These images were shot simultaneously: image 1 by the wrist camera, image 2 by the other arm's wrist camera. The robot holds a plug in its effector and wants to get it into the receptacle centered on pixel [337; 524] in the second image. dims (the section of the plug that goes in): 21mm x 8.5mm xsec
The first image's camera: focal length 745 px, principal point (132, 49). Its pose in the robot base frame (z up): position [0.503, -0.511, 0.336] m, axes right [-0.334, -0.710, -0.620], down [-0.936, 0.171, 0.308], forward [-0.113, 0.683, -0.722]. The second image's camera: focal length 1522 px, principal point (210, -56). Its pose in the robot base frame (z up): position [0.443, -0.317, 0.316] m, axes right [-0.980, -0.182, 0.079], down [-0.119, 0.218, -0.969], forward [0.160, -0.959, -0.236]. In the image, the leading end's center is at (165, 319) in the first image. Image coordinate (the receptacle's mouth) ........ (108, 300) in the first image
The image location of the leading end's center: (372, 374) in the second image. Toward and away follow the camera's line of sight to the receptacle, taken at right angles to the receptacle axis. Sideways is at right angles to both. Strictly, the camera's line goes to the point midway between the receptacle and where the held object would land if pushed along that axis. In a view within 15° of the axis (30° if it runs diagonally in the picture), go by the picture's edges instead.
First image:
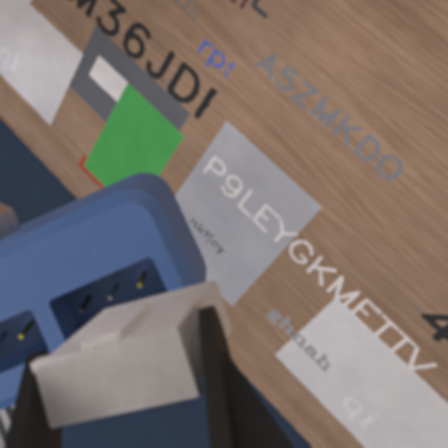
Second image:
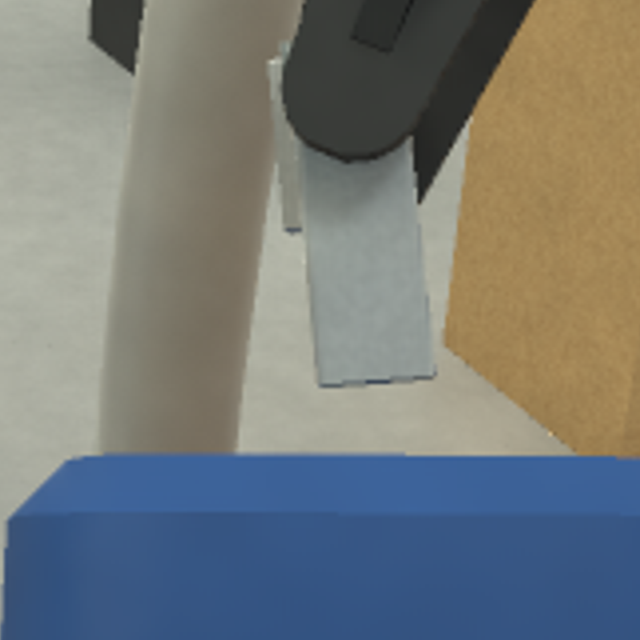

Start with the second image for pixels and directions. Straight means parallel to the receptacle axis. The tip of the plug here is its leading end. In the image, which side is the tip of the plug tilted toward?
Right
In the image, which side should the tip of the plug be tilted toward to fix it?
Left
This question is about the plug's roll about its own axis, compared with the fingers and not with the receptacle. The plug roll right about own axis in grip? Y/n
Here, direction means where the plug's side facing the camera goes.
yes
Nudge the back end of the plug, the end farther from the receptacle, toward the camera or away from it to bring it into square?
Away from it
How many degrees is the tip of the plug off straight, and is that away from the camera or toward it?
12°, away from the camera
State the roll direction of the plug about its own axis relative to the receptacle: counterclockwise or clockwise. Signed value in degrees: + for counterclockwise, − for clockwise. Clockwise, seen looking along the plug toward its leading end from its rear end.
-5
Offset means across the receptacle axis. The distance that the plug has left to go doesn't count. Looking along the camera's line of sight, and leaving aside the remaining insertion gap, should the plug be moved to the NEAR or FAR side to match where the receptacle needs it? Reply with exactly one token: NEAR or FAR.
NEAR
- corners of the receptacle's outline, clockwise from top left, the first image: (47, 301), (151, 255), (171, 300), (66, 345)
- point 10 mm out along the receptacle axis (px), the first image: (98, 320)
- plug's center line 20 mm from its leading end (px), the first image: (123, 366)
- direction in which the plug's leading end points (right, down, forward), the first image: [0.34, 0.01, 0.94]
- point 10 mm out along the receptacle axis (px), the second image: (333, 370)
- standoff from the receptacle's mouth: 11.2 mm
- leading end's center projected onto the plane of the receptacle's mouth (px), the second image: (378, 532)
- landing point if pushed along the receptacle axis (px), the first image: (171, 298)
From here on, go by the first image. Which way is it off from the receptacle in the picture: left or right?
Right
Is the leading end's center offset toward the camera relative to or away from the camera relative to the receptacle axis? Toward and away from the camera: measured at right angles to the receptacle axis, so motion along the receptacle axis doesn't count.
toward
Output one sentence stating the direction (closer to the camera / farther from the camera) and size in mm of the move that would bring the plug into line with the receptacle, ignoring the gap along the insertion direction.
Move it 5.0 mm farther from the camera.
